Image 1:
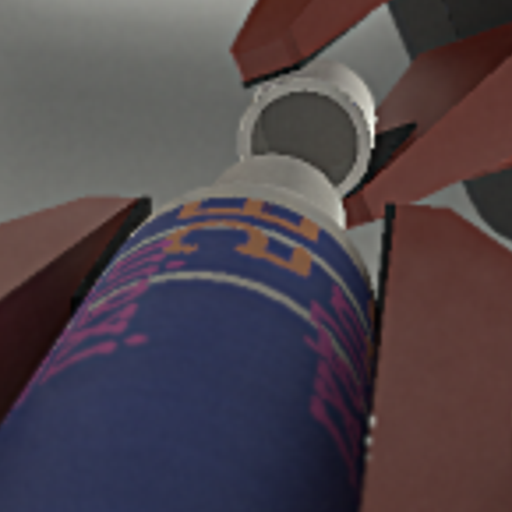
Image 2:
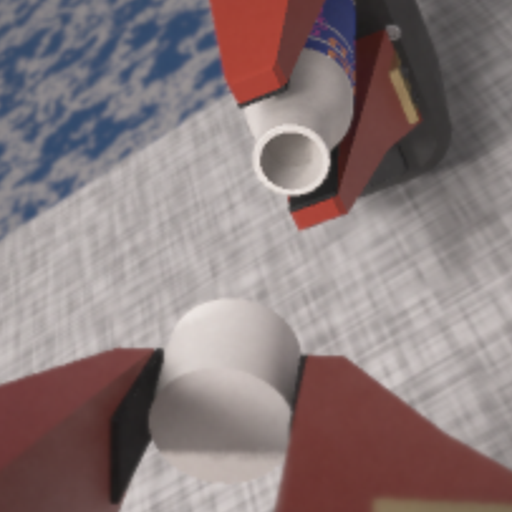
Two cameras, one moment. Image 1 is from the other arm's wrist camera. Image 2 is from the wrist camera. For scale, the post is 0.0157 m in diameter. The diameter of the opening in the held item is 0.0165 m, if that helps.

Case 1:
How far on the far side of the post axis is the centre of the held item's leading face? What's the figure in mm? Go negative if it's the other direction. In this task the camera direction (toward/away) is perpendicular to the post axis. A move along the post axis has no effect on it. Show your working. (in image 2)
Image 2: leading end at (235, 353), post at (291, 161)
Image 1: leading end at (304, 144), post at (273, 223)
Let g be the gap along the axis, d the offset away from image 2's camera, and s the offset to the right in image 2
s ≈ -4.5 mm
In image 2 it looks 30.3 mm out along the axis: 0.42 g + 0.91 d + 0.02 s = 30.3
In image 1 it looks 12.7 mm out along the axis: 0.3 g - 0.73 d + 0.61 s = 12.7
Solving: g = 62.5 mm, d = 4.5 mm
So: 4.5
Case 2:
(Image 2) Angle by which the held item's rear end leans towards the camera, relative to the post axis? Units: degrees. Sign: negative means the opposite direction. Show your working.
Leading end at (235, 353)
10 mm back along its center line: (227, 393)
If it were straight, that would be at (227, 393)
The difference has a component of 0.0 px towards the camera
At about 5.52 px/mm, that's 0.0 / 5.52 = 0.0 mm
Its rear end leans asin(0.0 / 10) = 0° that way
So: 0
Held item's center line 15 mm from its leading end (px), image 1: (312, 122)
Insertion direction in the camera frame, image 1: [-0.03, 0.14, -0.99]
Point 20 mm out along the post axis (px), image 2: (285, 206)
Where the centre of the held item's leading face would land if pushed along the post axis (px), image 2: (266, 178)
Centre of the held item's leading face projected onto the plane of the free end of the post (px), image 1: (258, 278)
